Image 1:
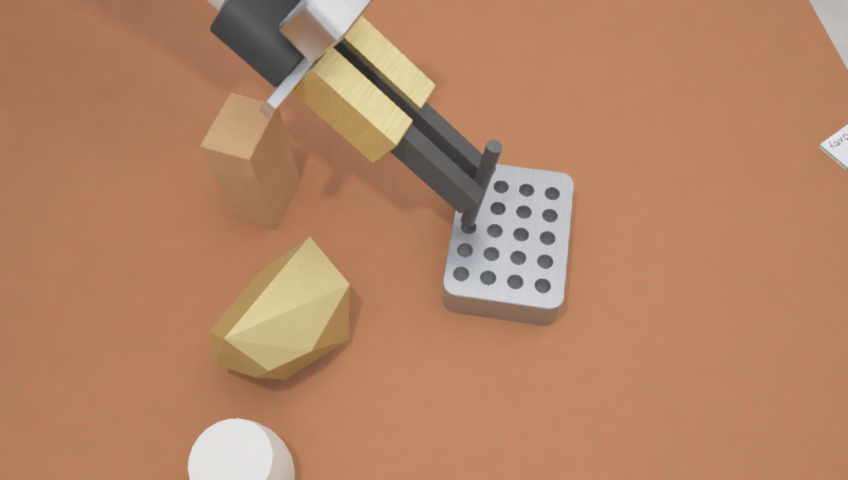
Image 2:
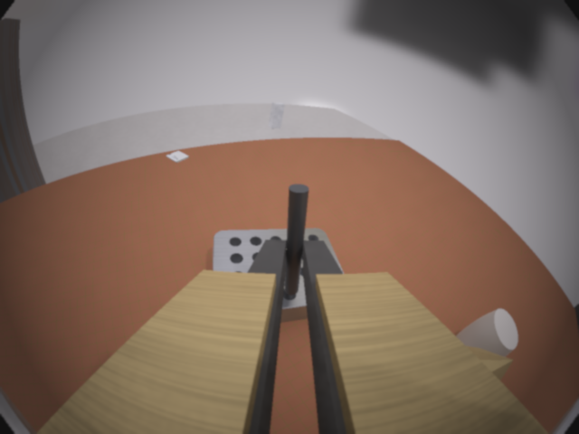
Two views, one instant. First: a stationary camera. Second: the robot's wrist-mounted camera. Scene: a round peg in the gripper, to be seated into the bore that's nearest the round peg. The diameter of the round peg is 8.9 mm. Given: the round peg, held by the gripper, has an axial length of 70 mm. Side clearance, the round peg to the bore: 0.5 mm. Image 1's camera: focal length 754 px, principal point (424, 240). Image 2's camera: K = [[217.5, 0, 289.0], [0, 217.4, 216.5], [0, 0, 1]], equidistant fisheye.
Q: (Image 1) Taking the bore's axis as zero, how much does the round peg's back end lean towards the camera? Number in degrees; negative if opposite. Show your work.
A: Lower end at (467, 220)
50 mm back along its center line: (486, 169)
If it were straight, that would be at (470, 175)
The difference has a component of 7.2 px further from the camera
At about 1.52 px/mm, that's 7.2 / 1.52 = 4.7 mm
Its back end leans asin(4.7 / 50) = 5° that way, so its lower end points nearer to the camera
Answer: -5
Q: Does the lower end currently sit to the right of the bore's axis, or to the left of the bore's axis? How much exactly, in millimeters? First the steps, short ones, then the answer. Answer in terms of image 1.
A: Lower end at (467, 220), bore at (468, 227)
Gap along the axis ≈ 7.7 mm
Pushed straight in, it lands at (467, 226)
Its miss has a component of 1.6 px to the left
Scale that way ≈ 1.63 px/mm
Offset = 1.6 / 1.63 = 1.0 mm
Answer: 1.0 mm left
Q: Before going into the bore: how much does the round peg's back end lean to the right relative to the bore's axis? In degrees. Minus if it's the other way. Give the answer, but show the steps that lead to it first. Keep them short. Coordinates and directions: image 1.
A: Lower end at (467, 220)
50 mm back along its center line: (486, 169)
If it were straight, that would be at (470, 175)
The difference has a component of 14.8 px to the right
At about 1.82 px/mm, that's 14.8 / 1.82 = 8.1 mm
Its back end leans asin(8.1 / 50) = 9° that way, so its lower end points to the left
Answer: 9
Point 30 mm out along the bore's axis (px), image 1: (470, 201)
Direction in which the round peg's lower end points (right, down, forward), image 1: [-0.16, 0.54, 0.83]
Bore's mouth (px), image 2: (289, 293)
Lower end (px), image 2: (291, 289)
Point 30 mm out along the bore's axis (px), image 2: (298, 268)
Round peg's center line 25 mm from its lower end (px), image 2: (293, 262)
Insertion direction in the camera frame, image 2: [-0.18, 0.74, 0.64]
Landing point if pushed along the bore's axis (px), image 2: (289, 295)
